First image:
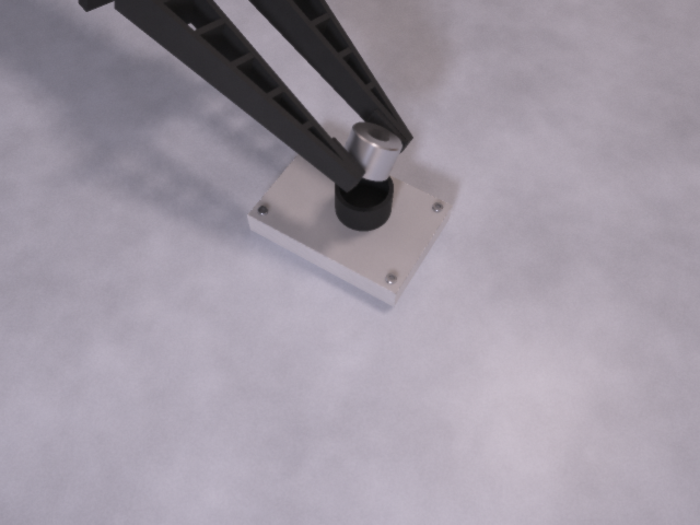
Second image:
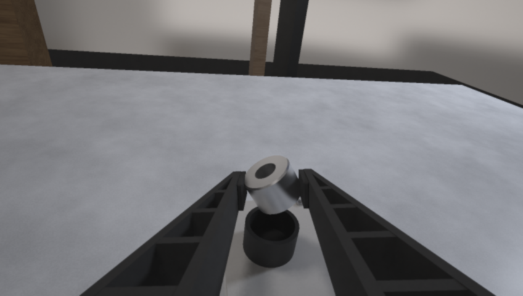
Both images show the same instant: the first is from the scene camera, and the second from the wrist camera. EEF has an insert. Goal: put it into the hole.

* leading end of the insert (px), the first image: (364, 166)
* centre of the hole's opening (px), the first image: (364, 187)
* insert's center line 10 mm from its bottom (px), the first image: (373, 146)
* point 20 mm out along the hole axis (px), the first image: (365, 159)
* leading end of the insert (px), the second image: (279, 195)
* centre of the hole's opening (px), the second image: (272, 223)
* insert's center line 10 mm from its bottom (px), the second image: (270, 179)
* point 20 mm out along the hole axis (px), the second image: (277, 191)
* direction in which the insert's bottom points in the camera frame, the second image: [0.43, 0.77, 0.46]
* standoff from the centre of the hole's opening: 17.3 mm
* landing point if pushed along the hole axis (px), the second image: (274, 222)
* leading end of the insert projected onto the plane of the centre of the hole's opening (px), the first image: (363, 189)

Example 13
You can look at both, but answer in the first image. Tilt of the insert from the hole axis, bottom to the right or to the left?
left

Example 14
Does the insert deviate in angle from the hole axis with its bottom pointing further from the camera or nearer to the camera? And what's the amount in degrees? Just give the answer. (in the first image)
25.8° nearer

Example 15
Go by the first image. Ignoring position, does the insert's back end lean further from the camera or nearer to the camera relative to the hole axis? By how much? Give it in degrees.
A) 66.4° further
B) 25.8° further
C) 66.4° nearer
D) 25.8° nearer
B

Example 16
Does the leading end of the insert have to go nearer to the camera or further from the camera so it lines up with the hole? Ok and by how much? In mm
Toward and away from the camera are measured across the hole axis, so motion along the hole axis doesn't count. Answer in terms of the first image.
1.5 mm further

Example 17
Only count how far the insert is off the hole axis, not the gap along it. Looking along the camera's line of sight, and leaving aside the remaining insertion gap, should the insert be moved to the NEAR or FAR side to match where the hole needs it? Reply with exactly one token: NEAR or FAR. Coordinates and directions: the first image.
FAR
